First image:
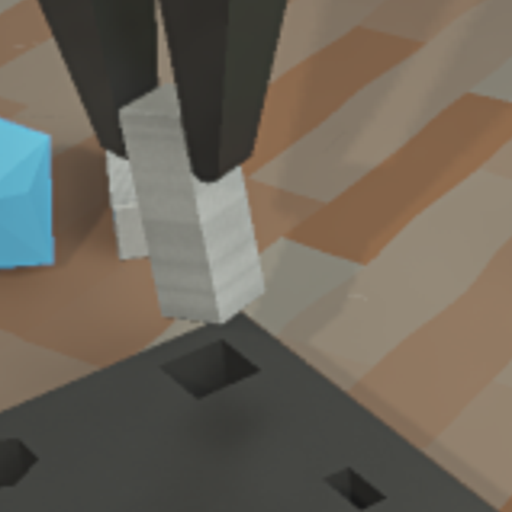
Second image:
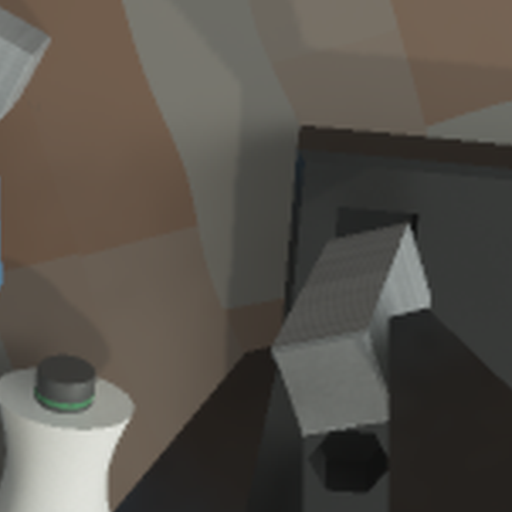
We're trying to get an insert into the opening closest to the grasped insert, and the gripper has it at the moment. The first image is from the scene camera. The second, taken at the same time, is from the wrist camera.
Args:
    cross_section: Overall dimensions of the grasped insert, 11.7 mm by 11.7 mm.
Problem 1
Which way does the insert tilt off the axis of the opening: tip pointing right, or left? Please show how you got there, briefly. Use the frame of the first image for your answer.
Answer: Tip at (214, 306)
30 mm back along its center line: (178, 130)
If it were straight, that would be at (195, 140)
The difference has a component of 16.3 px left
At about 6.64 px/mm, that's 16.3 / 6.64 = 2.5 mm
Its rear end leans asin(2.5 / 30) = 5° that way, so its tip points right
Final answer: Right
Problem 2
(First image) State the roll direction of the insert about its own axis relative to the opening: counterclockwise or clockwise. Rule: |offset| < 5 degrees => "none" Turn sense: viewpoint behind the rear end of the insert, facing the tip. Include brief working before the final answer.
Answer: Across its tip, its midline runs from (187, 303) to (241, 309)
Matched to the opening, that would run from (197, 297) to (231, 315)
So it's rolled about 23° counterclockwise
Final answer: Counterclockwise
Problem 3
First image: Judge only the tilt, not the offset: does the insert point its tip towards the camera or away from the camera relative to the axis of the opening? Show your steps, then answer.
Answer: If it were straight, the insert would be seen about 57° from end-on
It's seen about 67° from end-on
Its rear end leans 67 - 57 = 10° away from the camera, so its tip points towards the camera
Final answer: Towards
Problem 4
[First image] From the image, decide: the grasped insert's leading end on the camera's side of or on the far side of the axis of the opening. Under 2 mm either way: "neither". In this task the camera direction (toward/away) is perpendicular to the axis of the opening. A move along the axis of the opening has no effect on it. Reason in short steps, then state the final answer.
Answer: The first image: tip at (214, 306), opening at (209, 368)
The second image: tip at (380, 268), opening at (374, 247)
Let g be the gap along the axis, d the offset away from the first image's camera, and s the offset to the right in the first image
s ≈ 1.8 mm
In the first image it looks 9.6 mm out along the axis: 0.83 g + 0.56 d = 9.6
In the second image it looks 2.9 mm out along the axis: 0.39 g - 0.55 d - 0.74 s = 2.9
Solving: g = 11.3 mm, d = 0.3 mm
Final answer: neither
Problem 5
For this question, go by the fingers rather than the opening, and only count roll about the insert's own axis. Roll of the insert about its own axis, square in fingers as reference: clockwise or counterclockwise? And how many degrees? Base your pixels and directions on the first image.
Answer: Counterclockwise, 1 degree
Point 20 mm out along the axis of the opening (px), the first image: (197, 262)
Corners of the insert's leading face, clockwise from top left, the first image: (166, 317), (207, 288), (261, 295), (221, 324)
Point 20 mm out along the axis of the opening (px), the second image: (377, 306)
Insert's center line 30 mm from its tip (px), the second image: (341, 365)
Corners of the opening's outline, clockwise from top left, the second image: (338, 206), (419, 213), (409, 287), (330, 280)
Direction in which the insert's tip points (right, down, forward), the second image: [0.18, -0.37, 0.91]
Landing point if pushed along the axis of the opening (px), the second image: (378, 236)
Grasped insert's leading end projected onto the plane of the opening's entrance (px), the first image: (221, 365)
